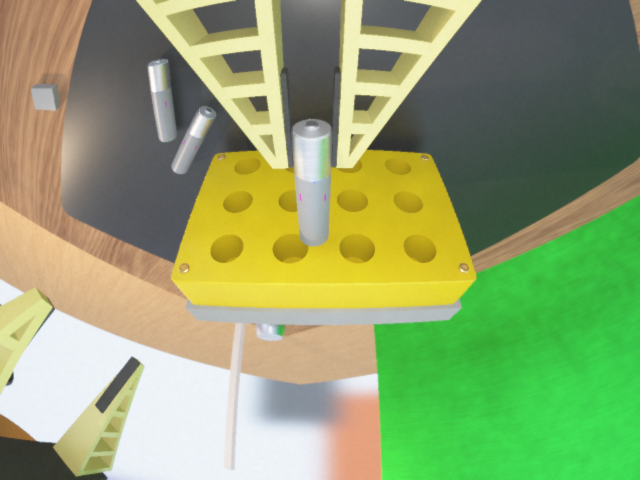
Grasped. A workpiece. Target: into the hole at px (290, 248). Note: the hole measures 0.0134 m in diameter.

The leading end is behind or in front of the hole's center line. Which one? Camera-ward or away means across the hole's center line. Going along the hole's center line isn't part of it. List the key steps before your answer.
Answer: Leading end at (314, 235), hole at (290, 248)
Gap along the axis ≈ 4.4 mm
Pushed straight in, it lands at (314, 242)
Its miss has a component of 3.7 px away from the viewer
Scale that way ≈ 2.19 px/mm
Offset = 3.7 / 2.19 = 1.7 mm
Answer: Behind

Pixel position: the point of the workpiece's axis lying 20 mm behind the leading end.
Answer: (313, 195)

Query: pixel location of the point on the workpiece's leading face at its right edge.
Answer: (328, 234)

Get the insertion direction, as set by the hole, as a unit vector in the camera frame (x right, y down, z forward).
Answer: [0.00, 0.57, 0.82]

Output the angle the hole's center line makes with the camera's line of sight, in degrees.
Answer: 35

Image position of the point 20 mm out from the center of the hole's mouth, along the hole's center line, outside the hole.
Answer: (285, 211)

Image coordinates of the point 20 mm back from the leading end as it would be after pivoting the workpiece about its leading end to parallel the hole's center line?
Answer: (313, 195)
